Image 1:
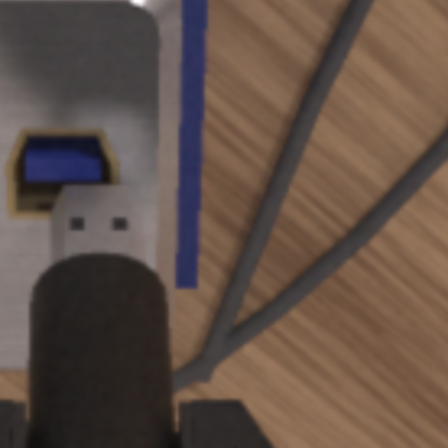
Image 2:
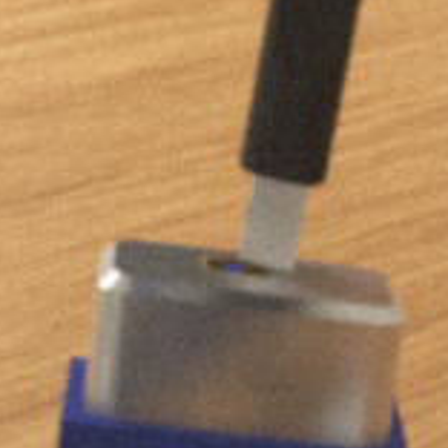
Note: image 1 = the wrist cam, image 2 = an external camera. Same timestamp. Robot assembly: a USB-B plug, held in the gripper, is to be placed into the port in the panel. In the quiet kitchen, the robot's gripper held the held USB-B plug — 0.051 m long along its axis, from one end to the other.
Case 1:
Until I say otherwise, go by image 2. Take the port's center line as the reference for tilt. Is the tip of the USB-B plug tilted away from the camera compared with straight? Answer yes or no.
no
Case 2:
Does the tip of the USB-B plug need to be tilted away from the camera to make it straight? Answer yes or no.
yes
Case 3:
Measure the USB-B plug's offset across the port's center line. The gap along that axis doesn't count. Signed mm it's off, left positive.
-3.9 mm
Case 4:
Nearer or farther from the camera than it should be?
farther
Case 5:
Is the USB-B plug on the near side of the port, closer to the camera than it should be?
No
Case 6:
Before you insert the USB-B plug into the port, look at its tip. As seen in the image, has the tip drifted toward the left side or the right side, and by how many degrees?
The left side, 3 degrees
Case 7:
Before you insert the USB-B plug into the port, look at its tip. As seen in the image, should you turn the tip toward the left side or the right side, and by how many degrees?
The right side, 3 degrees
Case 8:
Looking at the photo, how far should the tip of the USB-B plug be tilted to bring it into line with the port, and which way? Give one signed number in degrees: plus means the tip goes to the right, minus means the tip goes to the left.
3°
